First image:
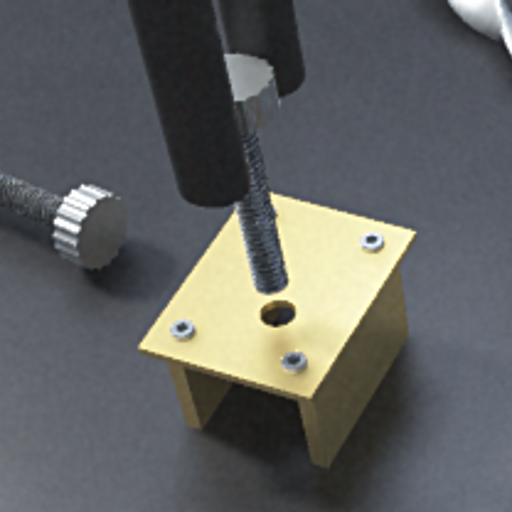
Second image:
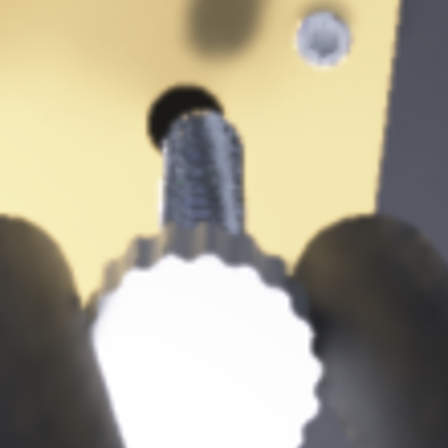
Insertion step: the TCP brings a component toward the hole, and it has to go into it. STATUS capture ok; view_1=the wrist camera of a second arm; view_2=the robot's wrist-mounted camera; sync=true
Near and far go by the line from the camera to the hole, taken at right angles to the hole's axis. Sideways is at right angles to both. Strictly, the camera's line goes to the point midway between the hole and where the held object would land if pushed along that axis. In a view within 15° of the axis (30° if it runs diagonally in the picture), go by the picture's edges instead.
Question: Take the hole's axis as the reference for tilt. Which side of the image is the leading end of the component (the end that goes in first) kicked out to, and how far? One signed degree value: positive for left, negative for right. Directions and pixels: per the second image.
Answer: -8°

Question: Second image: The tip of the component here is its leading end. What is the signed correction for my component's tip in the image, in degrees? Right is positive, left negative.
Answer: -8°

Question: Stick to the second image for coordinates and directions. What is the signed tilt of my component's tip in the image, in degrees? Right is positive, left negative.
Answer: 8°
